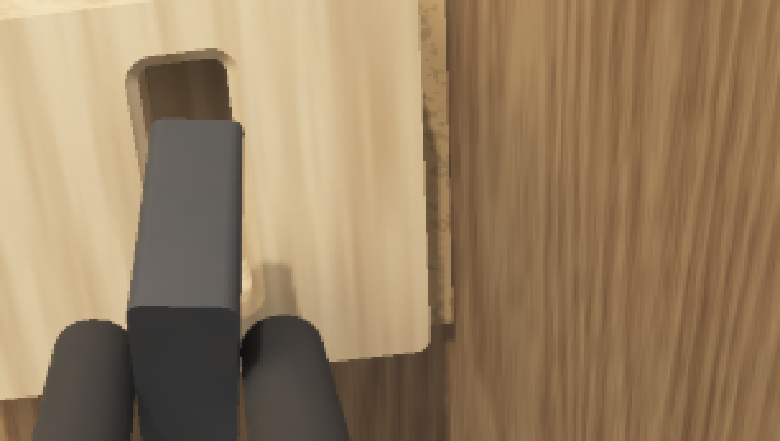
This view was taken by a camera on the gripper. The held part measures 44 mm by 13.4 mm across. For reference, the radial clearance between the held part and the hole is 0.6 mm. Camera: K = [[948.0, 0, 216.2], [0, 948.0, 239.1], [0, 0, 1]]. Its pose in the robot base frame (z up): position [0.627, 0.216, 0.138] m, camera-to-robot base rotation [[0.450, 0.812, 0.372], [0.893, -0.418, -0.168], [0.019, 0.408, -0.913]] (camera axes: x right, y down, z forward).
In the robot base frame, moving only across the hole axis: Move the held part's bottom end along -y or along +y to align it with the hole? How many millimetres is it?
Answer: 0.0 mm

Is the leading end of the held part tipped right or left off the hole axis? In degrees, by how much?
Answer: right, 3°

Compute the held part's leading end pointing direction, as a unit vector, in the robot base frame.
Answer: [-0.32, 0.22, -0.92]

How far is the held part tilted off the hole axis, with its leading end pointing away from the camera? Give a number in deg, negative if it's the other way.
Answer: -23

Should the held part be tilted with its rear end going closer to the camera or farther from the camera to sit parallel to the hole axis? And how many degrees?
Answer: closer, 23°

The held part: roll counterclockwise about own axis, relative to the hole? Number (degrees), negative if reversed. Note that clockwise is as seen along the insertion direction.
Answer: -7

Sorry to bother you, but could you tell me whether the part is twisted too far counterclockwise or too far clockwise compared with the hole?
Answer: Clockwise

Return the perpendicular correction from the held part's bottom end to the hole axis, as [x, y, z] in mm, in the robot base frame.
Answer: [-0.4, 0.0, 0.0]
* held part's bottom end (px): (200,227)
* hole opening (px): (198,195)
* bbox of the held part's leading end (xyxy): [149, 118, 244, 316]
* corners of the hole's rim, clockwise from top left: (134,70), (225,59), (255,306), (174,316)
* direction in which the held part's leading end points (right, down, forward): [0.04, -0.73, 0.69]
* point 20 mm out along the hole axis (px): (198,243)
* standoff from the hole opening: 13.2 mm
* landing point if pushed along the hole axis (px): (199,197)
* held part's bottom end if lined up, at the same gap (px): (198,225)
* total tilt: 23°
